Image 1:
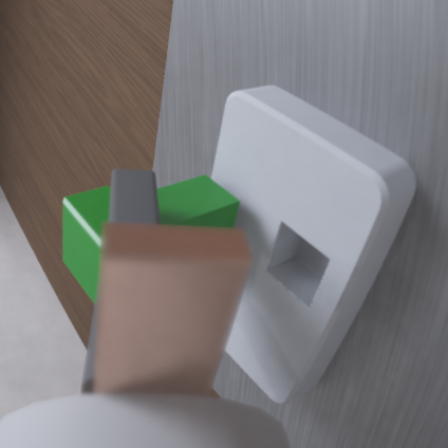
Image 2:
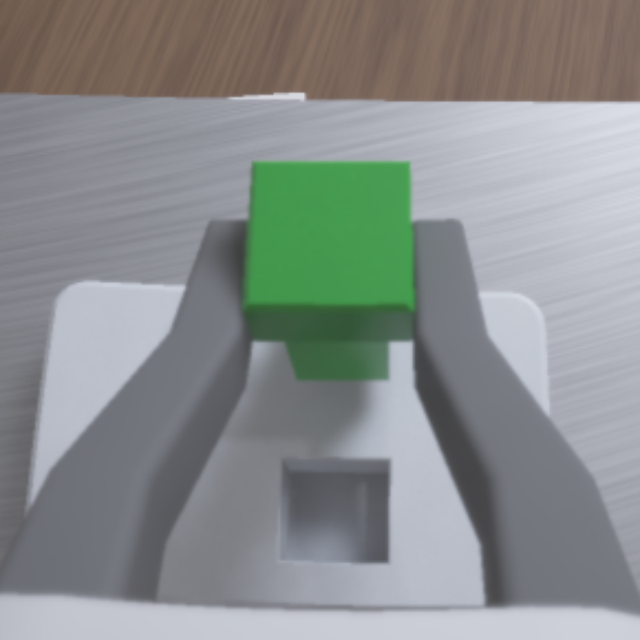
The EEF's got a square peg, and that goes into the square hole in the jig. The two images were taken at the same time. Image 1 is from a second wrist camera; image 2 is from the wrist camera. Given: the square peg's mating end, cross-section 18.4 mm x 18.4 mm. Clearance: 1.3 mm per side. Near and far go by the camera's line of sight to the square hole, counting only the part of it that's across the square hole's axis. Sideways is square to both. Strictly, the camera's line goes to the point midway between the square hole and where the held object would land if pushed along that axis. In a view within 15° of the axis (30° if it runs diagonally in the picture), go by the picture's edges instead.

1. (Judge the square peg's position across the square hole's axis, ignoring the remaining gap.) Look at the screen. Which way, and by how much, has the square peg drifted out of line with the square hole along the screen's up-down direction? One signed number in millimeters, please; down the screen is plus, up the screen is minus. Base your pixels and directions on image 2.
-34.9 mm
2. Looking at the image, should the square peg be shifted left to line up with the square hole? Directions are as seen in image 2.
Yes
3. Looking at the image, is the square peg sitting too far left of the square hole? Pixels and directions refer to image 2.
No
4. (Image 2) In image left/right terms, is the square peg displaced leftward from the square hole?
No
